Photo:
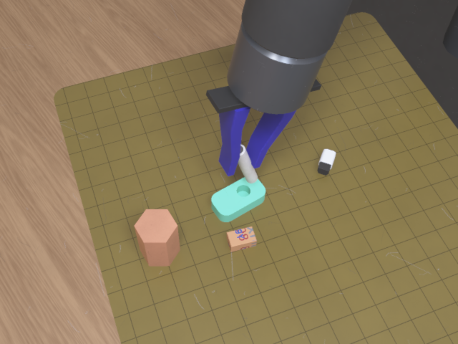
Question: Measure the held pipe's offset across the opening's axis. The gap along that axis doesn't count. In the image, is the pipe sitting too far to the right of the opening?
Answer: Yes

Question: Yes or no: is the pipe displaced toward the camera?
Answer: No

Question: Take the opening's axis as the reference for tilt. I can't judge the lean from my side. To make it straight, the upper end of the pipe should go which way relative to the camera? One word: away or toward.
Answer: away

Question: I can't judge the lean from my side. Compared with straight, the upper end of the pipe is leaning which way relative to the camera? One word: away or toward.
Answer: toward

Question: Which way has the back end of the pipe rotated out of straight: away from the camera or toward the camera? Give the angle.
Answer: Toward the camera, 9°

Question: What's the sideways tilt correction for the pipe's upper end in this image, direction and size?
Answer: Right, 14°
